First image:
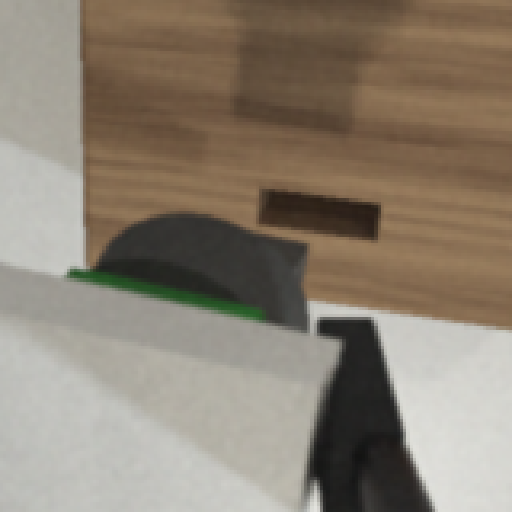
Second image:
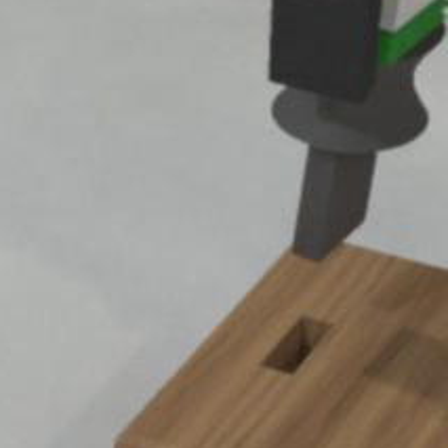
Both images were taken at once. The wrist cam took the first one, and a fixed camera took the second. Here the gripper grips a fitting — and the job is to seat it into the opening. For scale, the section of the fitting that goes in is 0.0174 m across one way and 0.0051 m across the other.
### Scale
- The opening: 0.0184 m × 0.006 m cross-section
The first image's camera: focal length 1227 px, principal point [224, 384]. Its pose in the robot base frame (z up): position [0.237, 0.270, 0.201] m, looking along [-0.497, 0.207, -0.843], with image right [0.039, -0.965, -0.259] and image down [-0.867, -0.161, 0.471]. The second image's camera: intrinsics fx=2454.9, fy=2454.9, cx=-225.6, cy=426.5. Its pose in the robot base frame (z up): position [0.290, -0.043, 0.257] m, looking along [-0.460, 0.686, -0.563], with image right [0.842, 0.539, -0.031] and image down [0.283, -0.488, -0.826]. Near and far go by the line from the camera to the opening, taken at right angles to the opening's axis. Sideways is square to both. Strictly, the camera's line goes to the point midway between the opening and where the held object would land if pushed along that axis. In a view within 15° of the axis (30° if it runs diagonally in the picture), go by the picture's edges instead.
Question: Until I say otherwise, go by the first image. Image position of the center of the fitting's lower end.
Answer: [246, 246]
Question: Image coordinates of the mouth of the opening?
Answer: [318, 214]
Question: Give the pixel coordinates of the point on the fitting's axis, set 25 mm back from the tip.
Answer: [194, 315]
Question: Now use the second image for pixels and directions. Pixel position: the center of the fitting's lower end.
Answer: [328, 238]
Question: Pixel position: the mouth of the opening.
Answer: [297, 344]
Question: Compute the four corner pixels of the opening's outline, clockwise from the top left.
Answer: [301, 315], [334, 324], [292, 375], [259, 365]
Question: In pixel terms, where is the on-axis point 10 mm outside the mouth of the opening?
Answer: [302, 294]
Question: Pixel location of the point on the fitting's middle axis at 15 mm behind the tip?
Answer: [341, 159]
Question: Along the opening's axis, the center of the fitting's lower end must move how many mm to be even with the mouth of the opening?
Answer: 17.8 mm
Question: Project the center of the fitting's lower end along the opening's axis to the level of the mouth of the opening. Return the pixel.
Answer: [318, 328]
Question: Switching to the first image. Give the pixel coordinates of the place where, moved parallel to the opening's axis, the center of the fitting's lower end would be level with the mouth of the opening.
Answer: [275, 201]
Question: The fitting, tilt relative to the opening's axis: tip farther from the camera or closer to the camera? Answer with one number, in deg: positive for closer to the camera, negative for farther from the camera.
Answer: -2.5
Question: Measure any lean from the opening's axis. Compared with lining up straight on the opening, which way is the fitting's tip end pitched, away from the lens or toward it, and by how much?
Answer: Away from the lens, 2.5°
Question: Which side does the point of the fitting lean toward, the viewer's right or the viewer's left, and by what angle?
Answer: The viewer's right, 1.6°
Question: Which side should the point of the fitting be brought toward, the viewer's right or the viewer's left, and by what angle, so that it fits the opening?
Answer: The viewer's left, 1.6°
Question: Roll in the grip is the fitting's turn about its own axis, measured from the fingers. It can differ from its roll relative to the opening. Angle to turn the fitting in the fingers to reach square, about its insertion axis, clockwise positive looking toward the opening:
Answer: -7.4°
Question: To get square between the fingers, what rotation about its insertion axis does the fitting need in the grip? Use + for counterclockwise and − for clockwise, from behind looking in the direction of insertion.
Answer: 7.4°
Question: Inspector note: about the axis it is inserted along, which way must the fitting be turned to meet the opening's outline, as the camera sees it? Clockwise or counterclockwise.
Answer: counterclockwise
